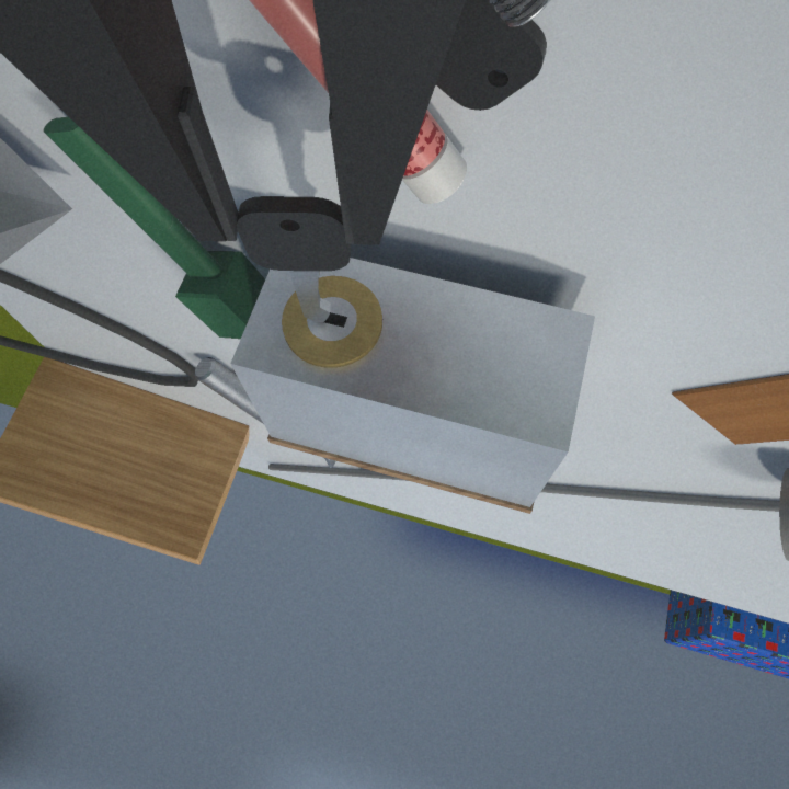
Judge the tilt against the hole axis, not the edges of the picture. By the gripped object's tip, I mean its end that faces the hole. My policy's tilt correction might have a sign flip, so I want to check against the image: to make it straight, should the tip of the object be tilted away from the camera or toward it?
The tip should be tilted toward the camera.
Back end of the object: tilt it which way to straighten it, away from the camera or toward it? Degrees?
Away from the camera, 2.0°
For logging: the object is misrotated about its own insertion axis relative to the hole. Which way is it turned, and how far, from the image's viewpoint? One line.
counterclockwise 14.1 degrees
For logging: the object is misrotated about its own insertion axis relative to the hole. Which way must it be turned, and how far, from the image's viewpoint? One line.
clockwise 14.1 degrees
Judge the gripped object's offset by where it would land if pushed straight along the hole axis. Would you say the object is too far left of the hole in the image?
Yes
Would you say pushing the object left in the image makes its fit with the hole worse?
Yes
